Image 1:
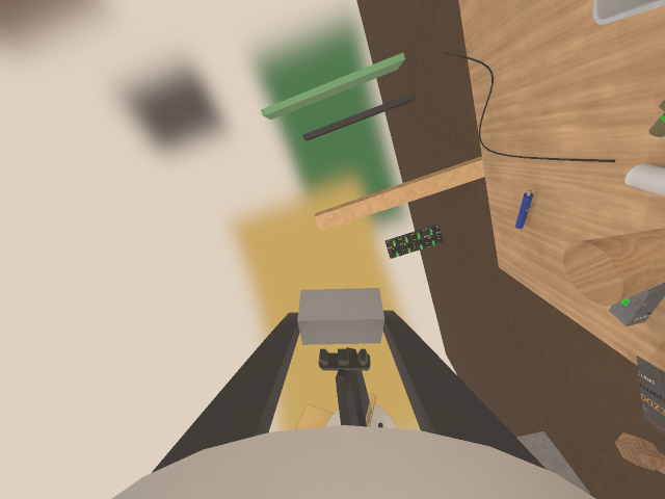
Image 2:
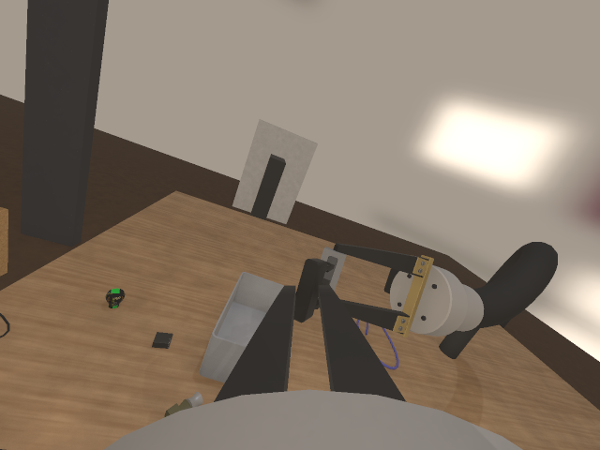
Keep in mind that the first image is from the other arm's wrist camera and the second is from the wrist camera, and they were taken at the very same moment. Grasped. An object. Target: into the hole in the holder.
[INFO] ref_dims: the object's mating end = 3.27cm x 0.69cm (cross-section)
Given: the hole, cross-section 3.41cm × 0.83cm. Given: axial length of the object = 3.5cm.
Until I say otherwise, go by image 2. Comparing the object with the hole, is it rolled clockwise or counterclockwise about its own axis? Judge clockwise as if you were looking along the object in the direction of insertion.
counterclockwise
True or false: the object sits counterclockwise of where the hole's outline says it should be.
True.
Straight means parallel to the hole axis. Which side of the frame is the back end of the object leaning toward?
Left
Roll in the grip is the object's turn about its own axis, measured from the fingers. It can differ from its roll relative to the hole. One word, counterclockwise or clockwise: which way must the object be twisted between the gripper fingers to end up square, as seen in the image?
counterclockwise
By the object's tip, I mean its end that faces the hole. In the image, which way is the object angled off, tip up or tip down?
Tip down
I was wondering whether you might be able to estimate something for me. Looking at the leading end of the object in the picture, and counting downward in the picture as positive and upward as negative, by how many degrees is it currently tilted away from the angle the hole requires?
+2°
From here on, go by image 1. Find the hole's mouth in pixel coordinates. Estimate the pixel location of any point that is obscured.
(342, 328)
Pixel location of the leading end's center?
(342, 354)
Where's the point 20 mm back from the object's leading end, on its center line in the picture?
(344, 360)
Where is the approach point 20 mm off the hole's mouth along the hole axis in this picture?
(342, 346)
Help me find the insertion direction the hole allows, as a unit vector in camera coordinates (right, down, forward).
[-0.04, -0.74, -0.67]
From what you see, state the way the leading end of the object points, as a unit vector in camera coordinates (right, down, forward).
[-0.08, -0.53, -0.84]
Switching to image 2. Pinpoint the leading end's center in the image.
(324, 283)
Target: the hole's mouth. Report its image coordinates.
(327, 276)
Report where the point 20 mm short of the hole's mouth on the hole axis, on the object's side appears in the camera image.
(325, 280)
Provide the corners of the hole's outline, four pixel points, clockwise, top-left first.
(328, 255), (338, 258), (325, 297), (315, 293)
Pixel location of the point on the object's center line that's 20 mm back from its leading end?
(313, 287)
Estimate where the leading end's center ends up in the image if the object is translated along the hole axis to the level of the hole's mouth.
(327, 276)
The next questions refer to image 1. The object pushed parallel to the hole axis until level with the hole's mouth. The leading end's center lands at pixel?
(342, 328)
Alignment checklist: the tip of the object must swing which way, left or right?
right
